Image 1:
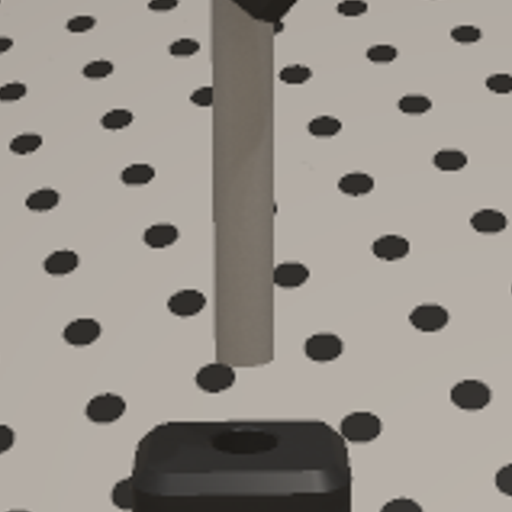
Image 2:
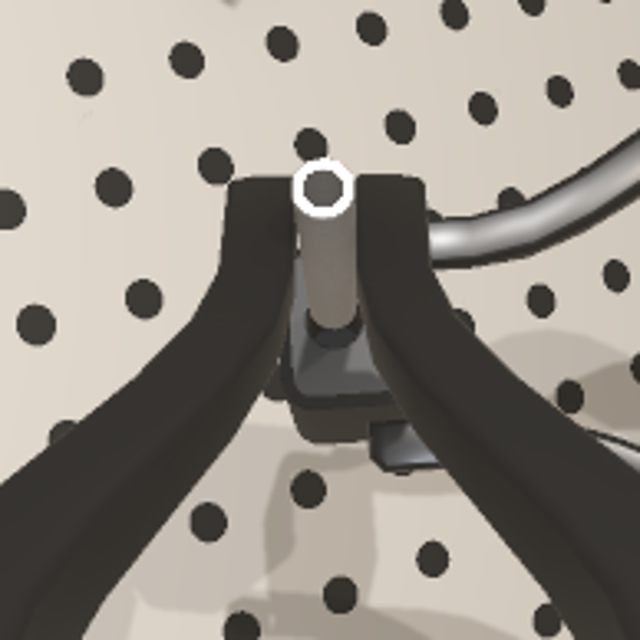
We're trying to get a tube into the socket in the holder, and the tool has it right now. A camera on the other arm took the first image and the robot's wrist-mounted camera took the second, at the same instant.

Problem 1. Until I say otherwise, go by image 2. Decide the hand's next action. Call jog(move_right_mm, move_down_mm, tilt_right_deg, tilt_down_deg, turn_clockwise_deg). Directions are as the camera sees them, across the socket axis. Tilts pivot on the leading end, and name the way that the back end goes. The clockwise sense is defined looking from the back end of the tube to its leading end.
jog(0.0, 0.2, 0, 1, 0)
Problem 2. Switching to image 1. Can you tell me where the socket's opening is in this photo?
(244, 440)
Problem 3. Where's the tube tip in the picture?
(244, 357)
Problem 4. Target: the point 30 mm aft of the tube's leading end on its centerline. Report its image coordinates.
(242, 84)
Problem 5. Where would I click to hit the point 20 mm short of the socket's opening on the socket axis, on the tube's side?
(241, 266)
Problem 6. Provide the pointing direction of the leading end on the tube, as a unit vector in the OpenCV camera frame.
[0.00, 0.95, 0.32]
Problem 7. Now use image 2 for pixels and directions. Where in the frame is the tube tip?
(333, 305)
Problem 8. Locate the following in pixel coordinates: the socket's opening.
(334, 320)
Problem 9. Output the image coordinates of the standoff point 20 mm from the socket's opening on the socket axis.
(331, 290)
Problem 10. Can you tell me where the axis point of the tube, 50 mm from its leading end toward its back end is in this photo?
(324, 204)
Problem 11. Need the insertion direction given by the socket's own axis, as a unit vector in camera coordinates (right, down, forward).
[-0.03, 0.42, 0.91]
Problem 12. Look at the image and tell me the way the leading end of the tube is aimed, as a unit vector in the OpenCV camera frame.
[-0.03, 0.43, 0.90]
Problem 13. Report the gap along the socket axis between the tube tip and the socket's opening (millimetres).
9.7 mm
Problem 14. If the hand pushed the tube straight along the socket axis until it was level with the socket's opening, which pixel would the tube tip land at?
(334, 319)
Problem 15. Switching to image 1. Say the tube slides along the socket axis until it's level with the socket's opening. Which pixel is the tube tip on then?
(246, 440)
